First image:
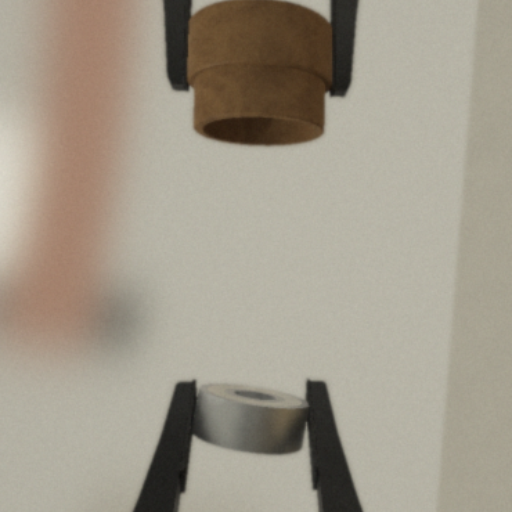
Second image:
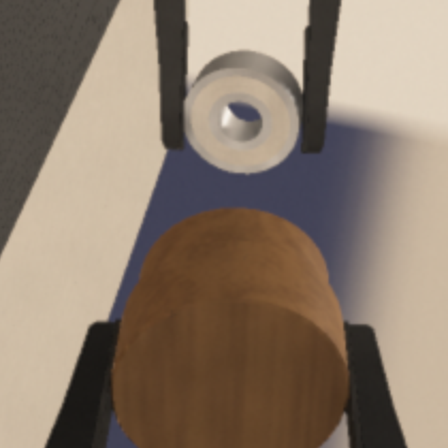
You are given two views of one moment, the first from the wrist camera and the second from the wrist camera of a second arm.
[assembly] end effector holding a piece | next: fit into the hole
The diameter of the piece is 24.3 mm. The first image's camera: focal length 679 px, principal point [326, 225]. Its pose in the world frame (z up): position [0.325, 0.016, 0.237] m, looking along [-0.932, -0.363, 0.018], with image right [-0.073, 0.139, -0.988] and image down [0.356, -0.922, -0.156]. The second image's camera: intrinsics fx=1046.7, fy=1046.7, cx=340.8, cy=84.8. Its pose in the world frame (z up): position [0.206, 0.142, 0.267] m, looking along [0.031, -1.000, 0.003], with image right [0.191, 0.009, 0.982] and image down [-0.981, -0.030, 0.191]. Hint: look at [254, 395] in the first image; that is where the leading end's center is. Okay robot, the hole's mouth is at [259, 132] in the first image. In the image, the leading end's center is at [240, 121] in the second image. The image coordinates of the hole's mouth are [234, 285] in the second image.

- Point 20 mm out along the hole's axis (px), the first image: [257, 221]
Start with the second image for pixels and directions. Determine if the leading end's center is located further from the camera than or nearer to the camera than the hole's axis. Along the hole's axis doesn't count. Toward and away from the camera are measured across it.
Further
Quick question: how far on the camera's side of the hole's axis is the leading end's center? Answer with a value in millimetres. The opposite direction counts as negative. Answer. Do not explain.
-3
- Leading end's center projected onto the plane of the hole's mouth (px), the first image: [259, 134]
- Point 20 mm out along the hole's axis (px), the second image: [237, 213]
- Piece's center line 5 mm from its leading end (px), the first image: [250, 418]
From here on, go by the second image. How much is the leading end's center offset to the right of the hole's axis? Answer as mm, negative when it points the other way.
0
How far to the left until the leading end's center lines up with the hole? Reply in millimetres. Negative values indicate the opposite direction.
0
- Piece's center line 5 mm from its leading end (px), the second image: [244, 111]
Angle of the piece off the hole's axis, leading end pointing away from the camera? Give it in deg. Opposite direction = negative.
-2
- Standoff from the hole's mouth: 58 mm
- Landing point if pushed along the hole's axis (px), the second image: [233, 299]
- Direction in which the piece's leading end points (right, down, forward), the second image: [-0.09, 0.41, -0.91]
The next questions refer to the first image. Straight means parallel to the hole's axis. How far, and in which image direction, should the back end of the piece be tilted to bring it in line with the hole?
9° to the right
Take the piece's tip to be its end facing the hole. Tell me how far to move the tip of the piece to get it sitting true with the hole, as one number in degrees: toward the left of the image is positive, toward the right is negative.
9°
